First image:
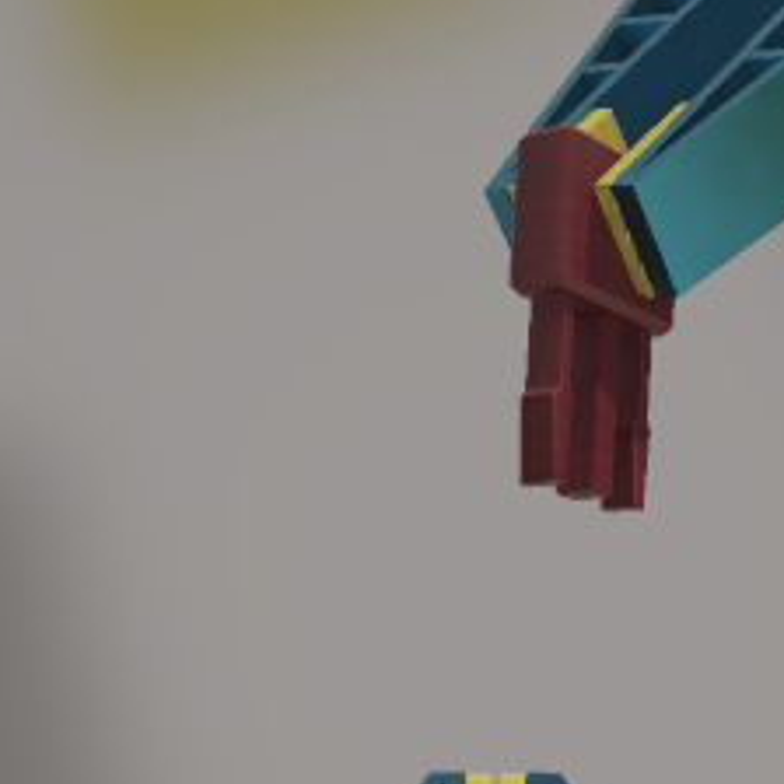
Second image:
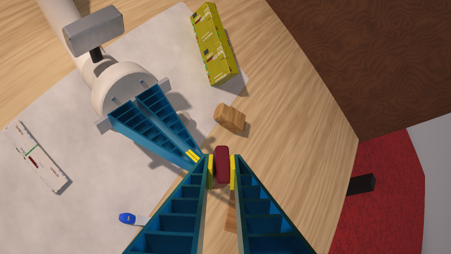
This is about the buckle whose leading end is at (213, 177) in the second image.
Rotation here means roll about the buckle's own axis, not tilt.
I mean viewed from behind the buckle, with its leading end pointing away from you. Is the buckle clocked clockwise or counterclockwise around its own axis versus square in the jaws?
counterclockwise
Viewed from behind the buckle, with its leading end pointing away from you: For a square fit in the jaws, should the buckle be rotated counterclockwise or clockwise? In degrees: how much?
clockwise, 4.0 degrees
